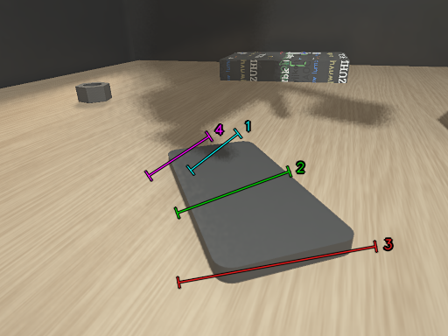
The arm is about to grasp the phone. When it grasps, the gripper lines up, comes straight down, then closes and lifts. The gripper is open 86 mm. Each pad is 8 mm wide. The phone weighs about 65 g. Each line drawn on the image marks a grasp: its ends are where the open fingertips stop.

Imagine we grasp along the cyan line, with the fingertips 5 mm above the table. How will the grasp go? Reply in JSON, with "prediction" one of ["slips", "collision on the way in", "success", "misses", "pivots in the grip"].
{"prediction": "collision on the way in"}
